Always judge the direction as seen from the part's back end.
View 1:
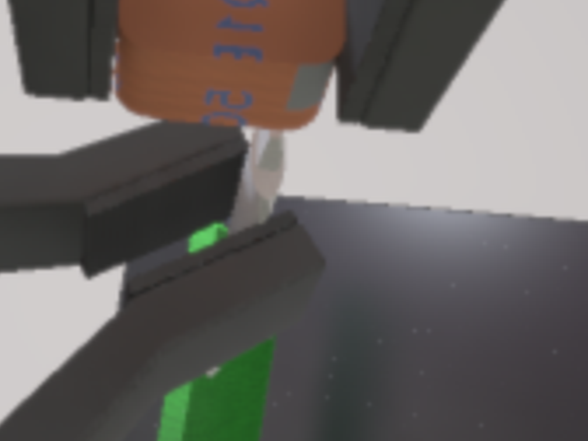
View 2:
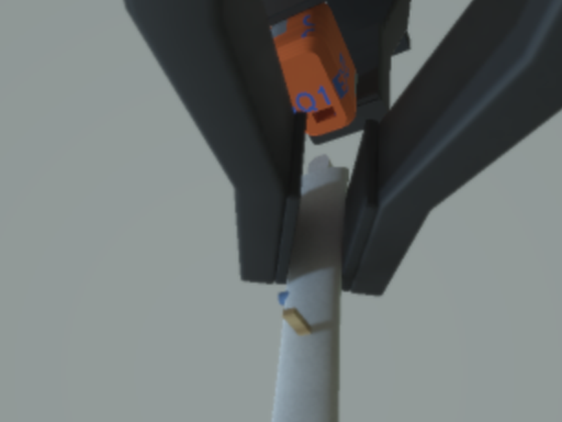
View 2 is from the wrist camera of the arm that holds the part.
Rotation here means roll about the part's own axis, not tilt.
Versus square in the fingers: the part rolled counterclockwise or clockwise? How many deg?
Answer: 31 degrees counterclockwise
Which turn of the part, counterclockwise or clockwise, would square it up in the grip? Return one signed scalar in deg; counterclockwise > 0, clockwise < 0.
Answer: -31
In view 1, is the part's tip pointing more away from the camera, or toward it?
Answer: toward
